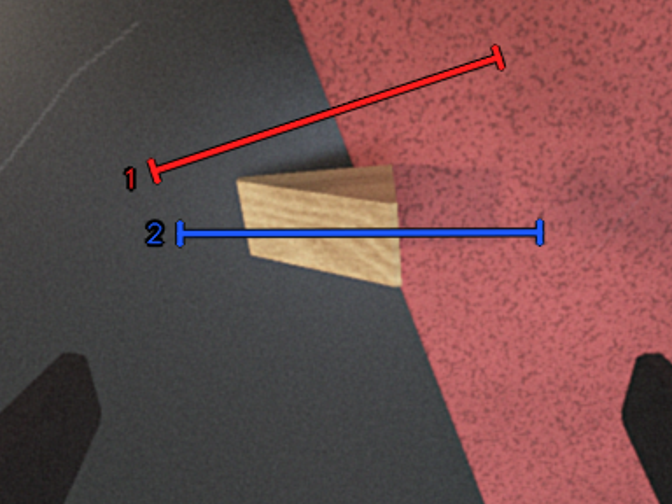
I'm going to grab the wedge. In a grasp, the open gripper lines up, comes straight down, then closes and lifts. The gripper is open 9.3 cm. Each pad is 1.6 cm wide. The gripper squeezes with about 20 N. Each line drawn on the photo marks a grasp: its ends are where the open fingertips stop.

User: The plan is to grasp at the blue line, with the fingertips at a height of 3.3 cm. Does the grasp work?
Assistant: No
